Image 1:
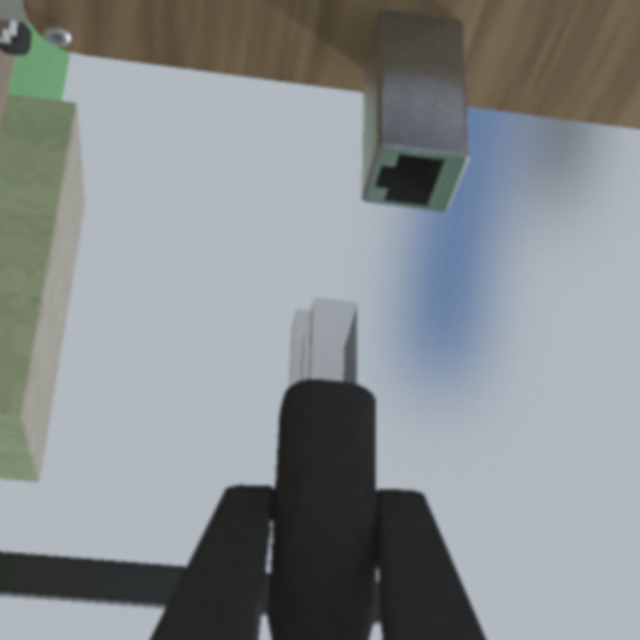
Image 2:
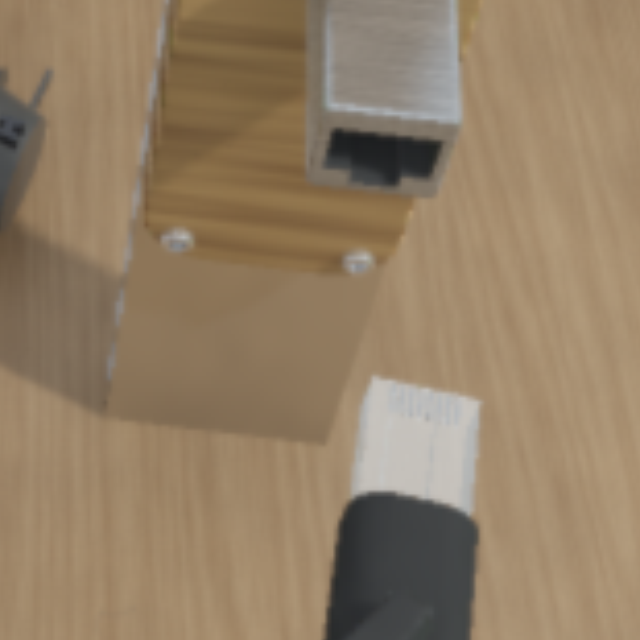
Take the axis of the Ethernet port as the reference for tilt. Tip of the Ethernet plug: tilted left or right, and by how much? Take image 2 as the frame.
Right by 6.3°
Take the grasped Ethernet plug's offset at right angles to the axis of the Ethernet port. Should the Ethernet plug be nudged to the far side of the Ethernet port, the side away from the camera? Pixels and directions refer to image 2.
No
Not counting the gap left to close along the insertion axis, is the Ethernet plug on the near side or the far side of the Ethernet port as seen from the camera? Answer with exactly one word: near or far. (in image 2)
far
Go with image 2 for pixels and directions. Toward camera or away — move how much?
12.9 mm toward the camera.
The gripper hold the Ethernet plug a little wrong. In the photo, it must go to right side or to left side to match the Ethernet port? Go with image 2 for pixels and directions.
Left side
